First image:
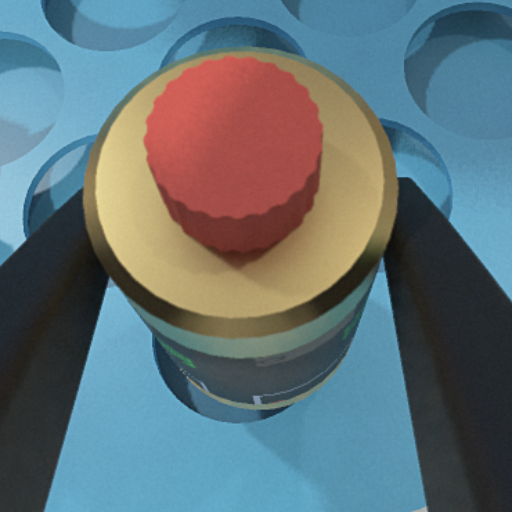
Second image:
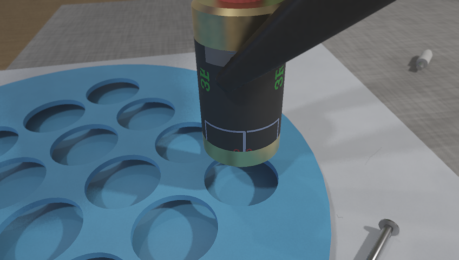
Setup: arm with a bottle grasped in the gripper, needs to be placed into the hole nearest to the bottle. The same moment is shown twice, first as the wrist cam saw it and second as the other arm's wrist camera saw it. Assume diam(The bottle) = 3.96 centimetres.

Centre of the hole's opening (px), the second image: (241, 176)
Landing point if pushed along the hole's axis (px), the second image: (241, 169)
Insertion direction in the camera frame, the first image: [0.03, 0.38, 0.93]
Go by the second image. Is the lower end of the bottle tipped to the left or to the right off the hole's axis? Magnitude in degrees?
0°
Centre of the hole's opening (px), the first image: (240, 331)
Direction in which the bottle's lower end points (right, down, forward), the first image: [0.00, 0.38, 0.92]
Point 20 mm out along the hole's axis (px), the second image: (241, 149)
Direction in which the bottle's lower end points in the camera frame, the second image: [0.02, 0.81, 0.58]
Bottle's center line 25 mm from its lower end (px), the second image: (241, 103)
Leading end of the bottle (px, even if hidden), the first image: (260, 312)
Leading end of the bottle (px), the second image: (241, 144)
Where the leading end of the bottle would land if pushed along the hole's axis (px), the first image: (265, 330)
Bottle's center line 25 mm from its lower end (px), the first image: (255, 281)
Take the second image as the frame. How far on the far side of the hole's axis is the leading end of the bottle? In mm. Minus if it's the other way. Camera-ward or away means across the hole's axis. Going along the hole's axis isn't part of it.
+5.9
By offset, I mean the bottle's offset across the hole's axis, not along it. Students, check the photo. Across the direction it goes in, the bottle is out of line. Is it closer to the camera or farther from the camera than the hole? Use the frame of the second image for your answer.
Farther
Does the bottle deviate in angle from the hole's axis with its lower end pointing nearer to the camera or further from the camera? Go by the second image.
Nearer
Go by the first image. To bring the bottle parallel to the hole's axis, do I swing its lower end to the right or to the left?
Right
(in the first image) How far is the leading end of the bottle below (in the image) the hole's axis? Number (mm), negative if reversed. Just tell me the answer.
0.0
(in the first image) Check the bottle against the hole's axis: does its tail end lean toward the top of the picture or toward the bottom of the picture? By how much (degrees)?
0°
